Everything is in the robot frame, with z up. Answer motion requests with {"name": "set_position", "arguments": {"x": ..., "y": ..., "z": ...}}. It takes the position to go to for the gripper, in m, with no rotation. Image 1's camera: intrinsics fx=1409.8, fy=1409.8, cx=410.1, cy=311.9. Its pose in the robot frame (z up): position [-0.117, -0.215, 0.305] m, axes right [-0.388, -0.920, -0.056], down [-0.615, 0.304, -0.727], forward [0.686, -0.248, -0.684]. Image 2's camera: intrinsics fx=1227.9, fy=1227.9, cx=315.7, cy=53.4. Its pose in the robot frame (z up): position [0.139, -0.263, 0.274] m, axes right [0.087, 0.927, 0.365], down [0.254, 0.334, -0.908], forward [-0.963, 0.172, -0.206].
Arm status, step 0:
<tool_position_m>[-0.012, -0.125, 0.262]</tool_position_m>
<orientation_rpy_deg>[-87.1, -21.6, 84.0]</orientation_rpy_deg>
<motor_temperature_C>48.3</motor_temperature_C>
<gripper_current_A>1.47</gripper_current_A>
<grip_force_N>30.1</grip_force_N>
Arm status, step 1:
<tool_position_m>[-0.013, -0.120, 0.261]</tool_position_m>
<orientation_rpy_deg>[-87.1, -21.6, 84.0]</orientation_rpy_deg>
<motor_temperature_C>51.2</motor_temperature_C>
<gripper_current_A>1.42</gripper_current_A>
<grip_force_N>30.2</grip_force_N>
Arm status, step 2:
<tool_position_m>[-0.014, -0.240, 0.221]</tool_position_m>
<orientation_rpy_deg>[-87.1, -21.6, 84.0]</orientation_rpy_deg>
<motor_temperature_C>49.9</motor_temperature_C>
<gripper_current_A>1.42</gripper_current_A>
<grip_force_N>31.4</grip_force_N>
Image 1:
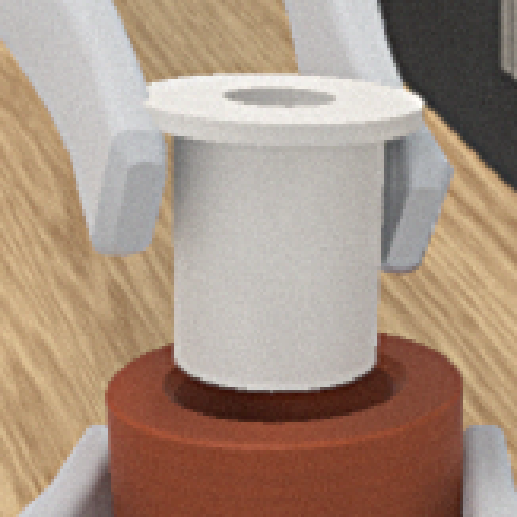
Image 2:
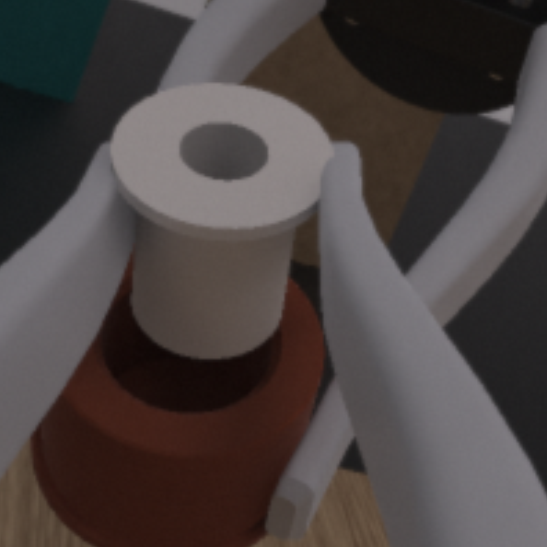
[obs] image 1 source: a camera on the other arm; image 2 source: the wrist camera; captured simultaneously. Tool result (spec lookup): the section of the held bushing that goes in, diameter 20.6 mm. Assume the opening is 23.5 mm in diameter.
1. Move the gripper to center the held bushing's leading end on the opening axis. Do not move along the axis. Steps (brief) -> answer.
Now at [-0.014, -0.240, 0.221]
Move by [0.003, -0.002, -0.002]
x: -0.014 + 0.003 = -0.011
y: -0.240 - 0.002 = -0.242
z: 0.221 - 0.002 = 0.219
So: {"name": "set_position", "arguments": {"x": -0.011, "y": -0.242, "z": 0.219}}
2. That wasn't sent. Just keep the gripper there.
{"name": "set_position", "arguments": {"x": -0.014, "y": -0.240, "z": 0.221}}
